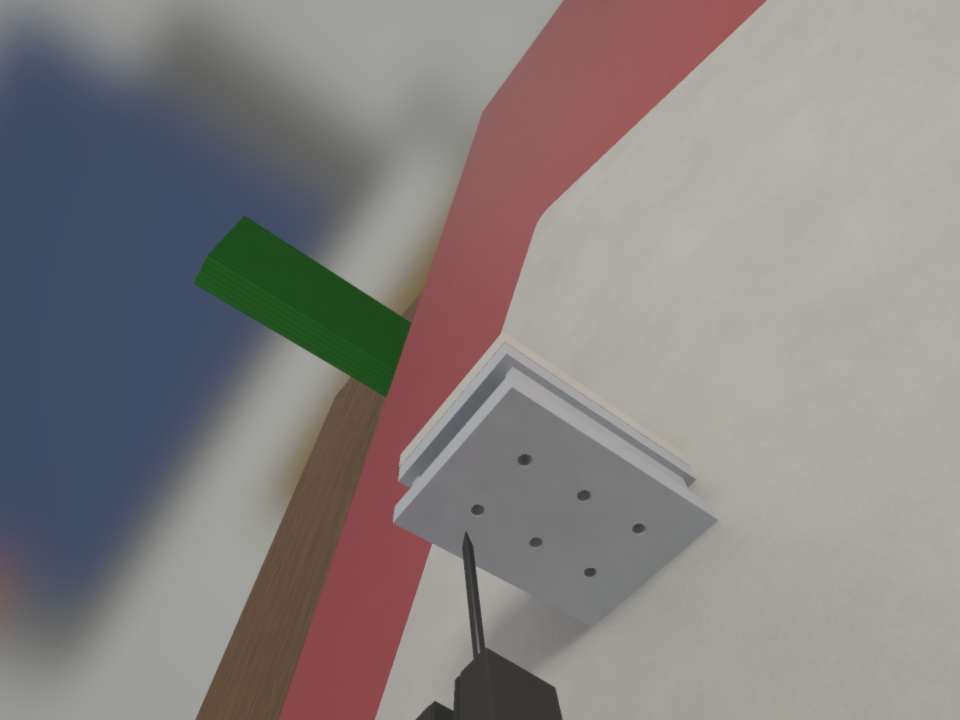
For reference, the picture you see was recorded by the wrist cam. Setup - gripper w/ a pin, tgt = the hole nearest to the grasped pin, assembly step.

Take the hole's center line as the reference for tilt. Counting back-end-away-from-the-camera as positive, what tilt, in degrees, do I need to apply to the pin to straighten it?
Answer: -17 degrees
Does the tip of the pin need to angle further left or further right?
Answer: Further right
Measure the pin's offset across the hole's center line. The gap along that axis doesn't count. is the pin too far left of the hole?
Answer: yes
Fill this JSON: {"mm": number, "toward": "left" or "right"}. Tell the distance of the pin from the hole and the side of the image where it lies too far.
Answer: {"mm": 3.0, "toward": "left"}
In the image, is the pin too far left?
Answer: Yes
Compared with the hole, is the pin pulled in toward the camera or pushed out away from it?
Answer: Pulled in
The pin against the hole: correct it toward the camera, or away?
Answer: away
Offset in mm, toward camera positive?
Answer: 2.0 mm
